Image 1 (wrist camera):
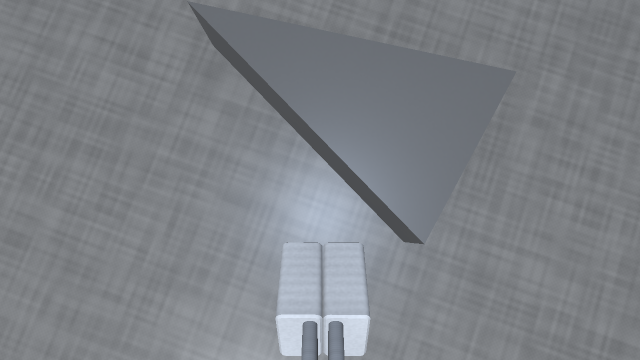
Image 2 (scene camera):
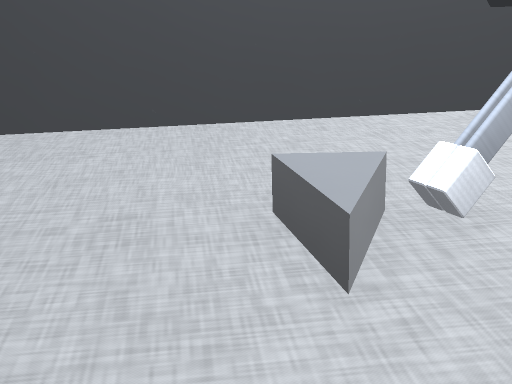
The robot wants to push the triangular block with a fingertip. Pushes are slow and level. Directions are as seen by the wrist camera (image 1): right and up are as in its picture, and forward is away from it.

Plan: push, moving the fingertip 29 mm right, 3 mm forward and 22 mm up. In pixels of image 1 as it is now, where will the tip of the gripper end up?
(435, 176)

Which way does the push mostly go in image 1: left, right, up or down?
right

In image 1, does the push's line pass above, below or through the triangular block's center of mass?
Below it

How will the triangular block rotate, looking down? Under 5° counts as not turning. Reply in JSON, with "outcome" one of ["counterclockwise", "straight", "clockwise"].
{"outcome": "counterclockwise"}

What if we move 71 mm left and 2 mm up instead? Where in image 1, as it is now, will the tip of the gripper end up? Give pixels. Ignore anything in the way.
(44, 254)

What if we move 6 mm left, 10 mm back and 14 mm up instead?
(295, 209)
